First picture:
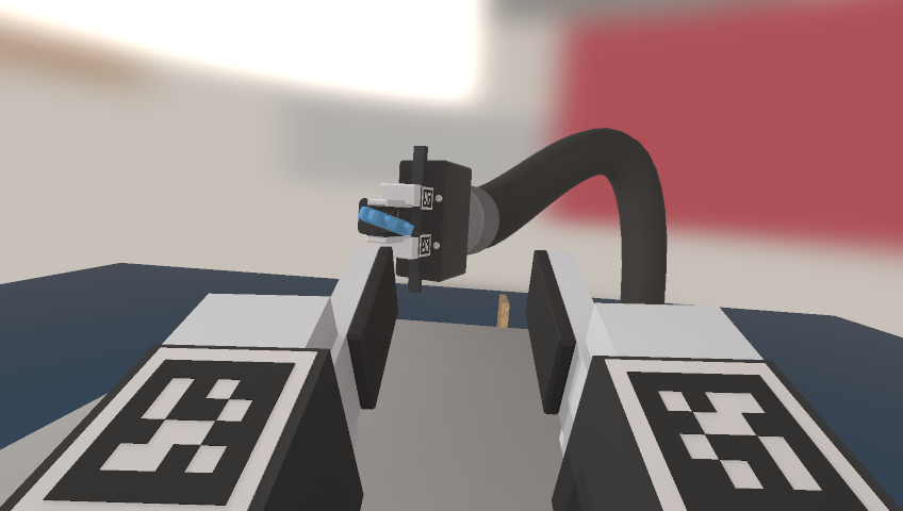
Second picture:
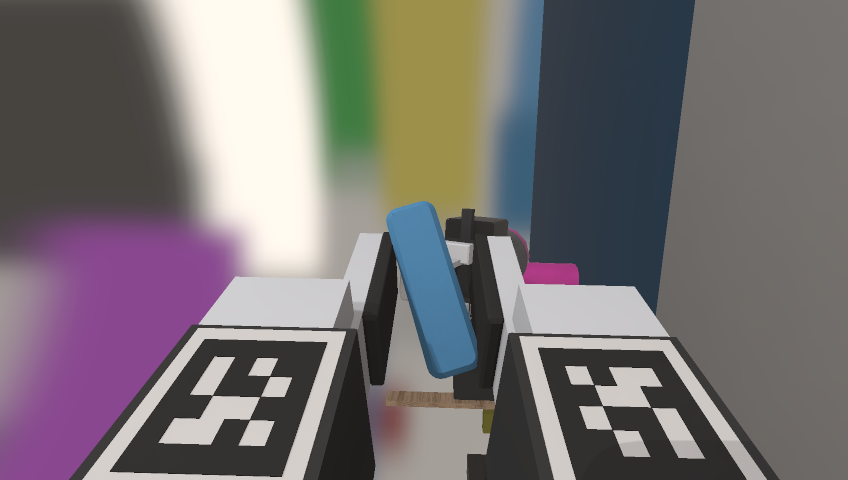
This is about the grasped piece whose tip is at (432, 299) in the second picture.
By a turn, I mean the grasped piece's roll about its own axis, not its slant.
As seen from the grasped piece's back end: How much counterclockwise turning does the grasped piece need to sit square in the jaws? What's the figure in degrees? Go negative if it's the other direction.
-18
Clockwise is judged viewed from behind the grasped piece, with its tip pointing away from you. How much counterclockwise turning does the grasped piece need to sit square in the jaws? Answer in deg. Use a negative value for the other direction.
-18
